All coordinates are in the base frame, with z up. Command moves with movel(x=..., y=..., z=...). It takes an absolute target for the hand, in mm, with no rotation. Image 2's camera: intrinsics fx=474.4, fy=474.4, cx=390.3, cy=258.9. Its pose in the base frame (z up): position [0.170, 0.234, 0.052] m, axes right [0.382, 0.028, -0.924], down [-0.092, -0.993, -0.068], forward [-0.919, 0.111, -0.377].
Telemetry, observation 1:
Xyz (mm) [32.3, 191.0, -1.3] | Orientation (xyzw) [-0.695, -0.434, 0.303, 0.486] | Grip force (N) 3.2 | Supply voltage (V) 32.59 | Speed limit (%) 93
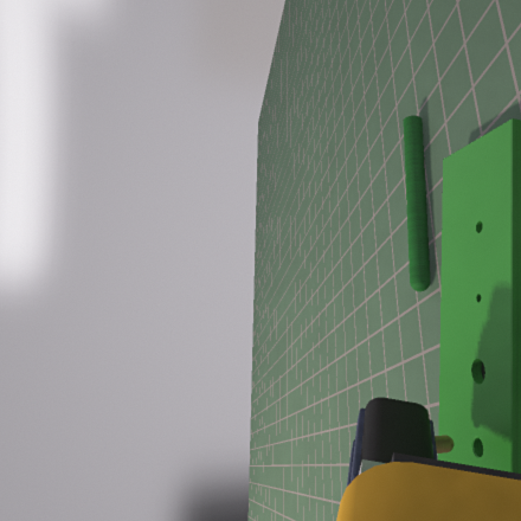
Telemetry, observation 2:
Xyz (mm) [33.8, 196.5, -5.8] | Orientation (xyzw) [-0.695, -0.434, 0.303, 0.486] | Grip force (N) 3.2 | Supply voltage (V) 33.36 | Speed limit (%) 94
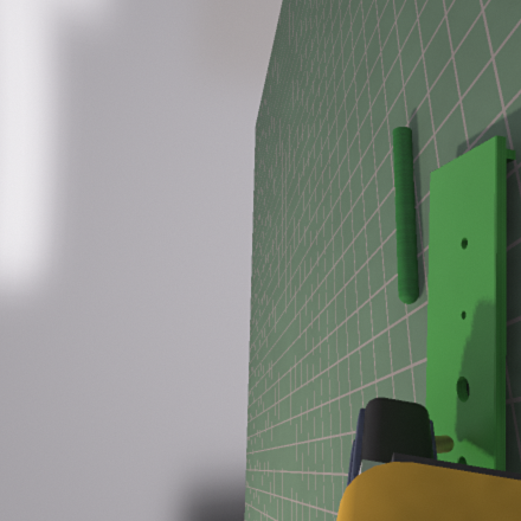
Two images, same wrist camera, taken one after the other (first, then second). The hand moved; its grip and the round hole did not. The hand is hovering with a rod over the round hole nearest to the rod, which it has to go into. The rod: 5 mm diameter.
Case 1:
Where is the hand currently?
[33.8, 196.5, -5.8]
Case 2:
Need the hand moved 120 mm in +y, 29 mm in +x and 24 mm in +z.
movel(x=62.8, y=316.5, z=18.2)
